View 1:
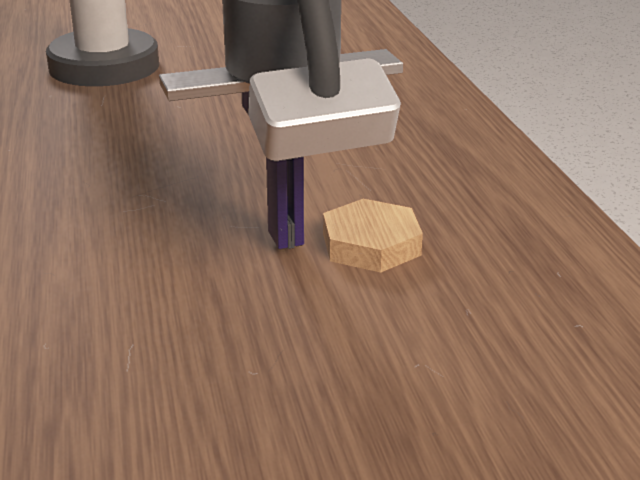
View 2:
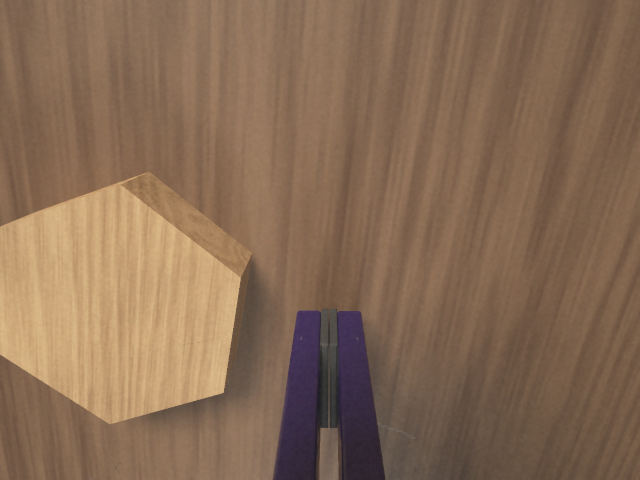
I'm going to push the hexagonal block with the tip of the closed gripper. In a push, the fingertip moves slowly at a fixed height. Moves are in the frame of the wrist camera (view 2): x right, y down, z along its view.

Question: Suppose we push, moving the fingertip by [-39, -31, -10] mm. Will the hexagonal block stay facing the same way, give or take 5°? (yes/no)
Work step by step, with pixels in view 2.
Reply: The push goes from [329, 346] to [157, 217].
In view 2, it goes mostly left.
The center of mass is at [128, 301]. Projected to the push's height, it's at [133, 296].
The push's line passes above the center of mass.
Pushing left, above the center of mass, turns it counterclockwise.
Answer: no
